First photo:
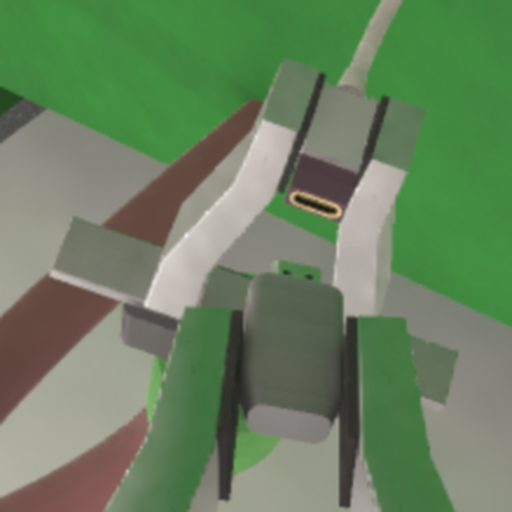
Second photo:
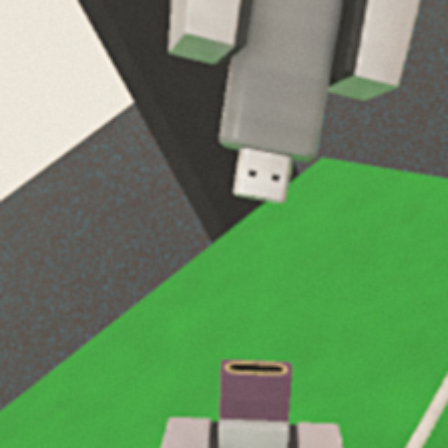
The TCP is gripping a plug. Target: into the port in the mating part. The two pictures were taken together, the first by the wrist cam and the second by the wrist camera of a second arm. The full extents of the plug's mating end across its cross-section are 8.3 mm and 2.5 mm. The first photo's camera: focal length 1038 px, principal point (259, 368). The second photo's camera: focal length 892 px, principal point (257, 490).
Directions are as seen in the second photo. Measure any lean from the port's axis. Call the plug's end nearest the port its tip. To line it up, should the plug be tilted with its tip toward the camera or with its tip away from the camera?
Tilt it 21° with its tip away from the camera.

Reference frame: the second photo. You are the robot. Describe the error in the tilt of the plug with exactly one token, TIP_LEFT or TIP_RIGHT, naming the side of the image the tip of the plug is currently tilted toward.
TIP_LEFT

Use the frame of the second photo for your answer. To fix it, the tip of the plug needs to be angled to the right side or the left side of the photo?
It needs to be angled to the right side.

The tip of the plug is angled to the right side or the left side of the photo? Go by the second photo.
It is angled to the left side.

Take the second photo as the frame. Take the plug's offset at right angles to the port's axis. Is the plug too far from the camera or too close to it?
Too far from the camera, by 12.5 mm.
